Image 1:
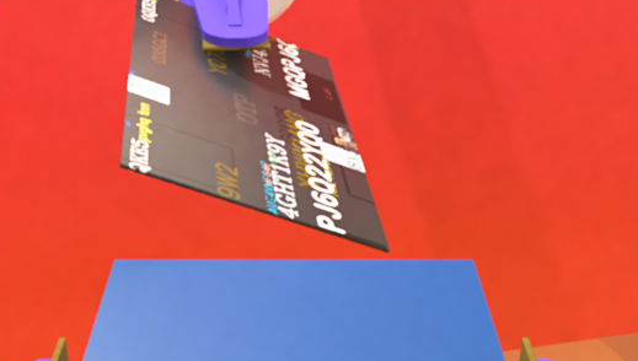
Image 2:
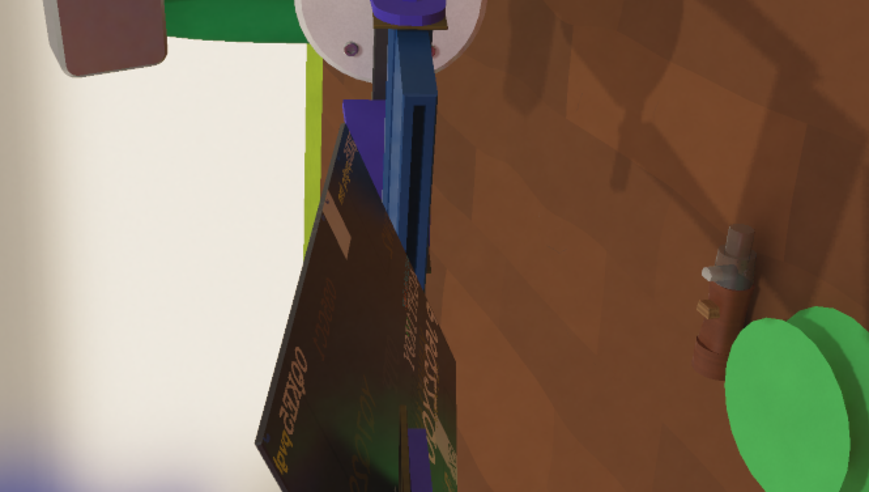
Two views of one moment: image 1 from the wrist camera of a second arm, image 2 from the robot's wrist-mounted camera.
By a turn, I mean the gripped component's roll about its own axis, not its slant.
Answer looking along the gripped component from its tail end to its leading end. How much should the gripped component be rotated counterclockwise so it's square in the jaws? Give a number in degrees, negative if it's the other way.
-23.1
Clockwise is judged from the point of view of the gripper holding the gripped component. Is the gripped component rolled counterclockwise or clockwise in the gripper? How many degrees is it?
counterclockwise, 23.1°
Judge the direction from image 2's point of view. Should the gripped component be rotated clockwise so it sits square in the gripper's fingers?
yes
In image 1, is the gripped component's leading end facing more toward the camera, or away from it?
toward
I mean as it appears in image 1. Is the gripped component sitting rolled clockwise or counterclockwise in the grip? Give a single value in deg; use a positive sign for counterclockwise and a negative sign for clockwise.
-23.1
